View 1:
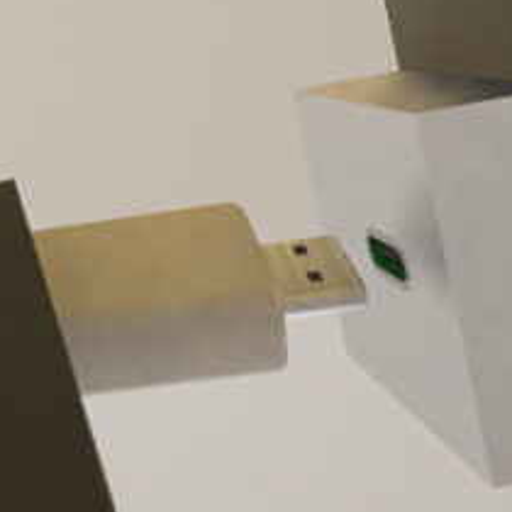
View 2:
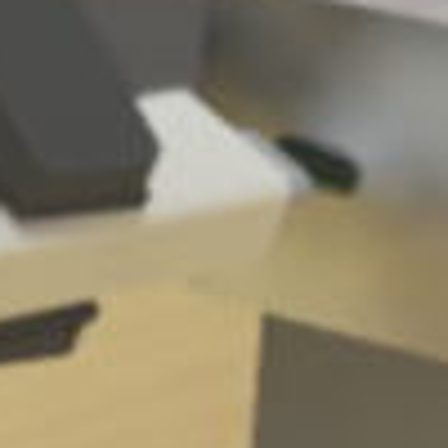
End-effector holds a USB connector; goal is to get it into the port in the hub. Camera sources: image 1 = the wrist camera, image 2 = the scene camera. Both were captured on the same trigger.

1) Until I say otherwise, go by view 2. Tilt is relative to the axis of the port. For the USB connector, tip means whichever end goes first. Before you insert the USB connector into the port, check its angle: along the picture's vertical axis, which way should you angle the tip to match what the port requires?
Down
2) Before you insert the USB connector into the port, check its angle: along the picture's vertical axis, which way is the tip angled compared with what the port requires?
Up
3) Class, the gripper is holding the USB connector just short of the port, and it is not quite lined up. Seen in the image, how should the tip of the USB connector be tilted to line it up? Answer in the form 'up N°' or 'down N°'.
down 2°
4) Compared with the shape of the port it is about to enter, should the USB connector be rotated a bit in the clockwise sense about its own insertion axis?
No
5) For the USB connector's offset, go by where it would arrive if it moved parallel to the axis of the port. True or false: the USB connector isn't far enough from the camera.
False
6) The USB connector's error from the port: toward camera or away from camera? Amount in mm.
Away from camera, 1.2 mm.
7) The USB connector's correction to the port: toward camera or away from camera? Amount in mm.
Toward camera, 1.2 mm.
